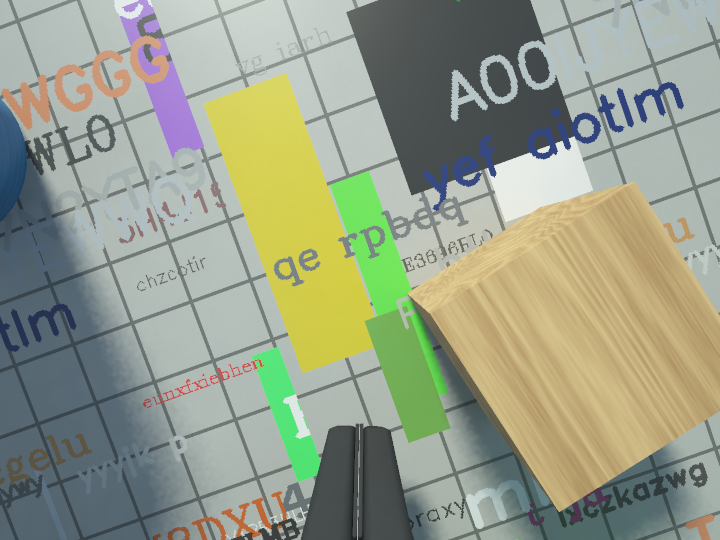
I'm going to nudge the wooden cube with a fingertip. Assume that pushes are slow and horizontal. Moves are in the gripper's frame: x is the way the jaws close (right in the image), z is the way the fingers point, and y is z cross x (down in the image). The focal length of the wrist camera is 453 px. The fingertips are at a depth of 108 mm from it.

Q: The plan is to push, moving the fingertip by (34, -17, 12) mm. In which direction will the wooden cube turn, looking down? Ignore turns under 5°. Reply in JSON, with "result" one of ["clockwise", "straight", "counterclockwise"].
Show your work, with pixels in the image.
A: The push goes from (359, 436) to (504, 353).
In the image, it goes mostly right.
The center of mass is at (547, 329).
The push's line passes through the center of mass.
Pushing right, through the center of mass, slides it with almost no turn.
Answer: {"result": "straight"}
